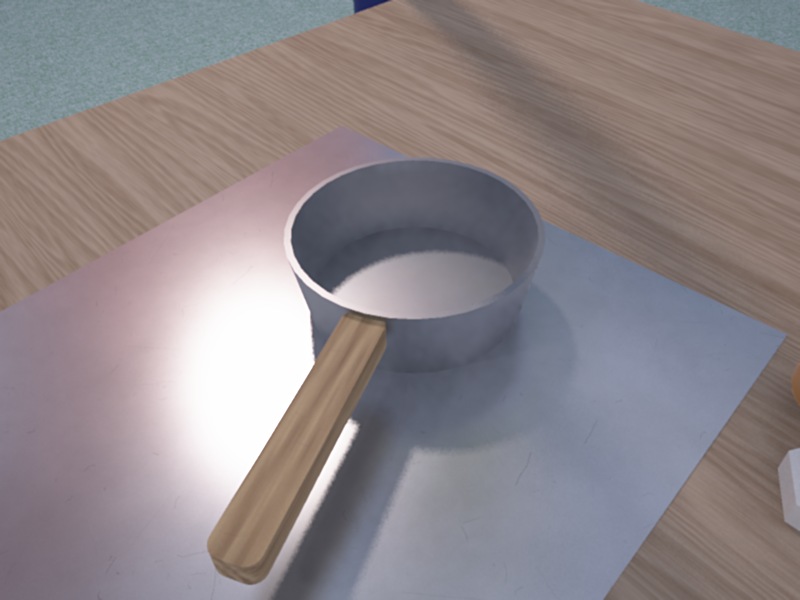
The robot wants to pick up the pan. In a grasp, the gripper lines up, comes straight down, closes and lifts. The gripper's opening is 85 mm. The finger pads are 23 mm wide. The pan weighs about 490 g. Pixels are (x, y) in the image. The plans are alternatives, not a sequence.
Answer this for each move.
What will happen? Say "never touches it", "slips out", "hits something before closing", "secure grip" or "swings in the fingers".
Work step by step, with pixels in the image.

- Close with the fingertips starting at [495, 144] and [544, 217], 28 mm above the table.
Way in: clear.
Between the pads: nothing. They close 5 mm to the side of it.
Answer: never touches it

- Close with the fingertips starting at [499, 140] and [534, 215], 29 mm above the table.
Way in: a finger hits the pan at [519, 190].
Answer: hits something before closing
